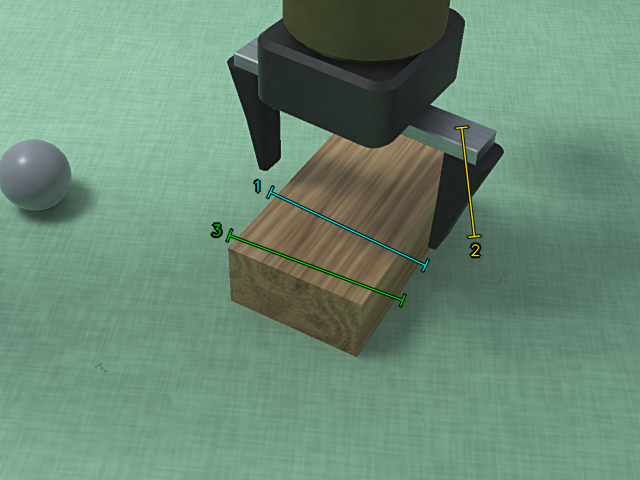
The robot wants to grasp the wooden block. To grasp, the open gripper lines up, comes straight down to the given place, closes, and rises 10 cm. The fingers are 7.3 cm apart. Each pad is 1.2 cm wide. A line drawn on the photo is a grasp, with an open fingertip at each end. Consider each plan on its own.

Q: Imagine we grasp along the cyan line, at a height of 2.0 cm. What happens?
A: It's held firmly, and lifts cleanly.

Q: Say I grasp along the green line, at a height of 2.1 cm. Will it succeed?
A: Yes.
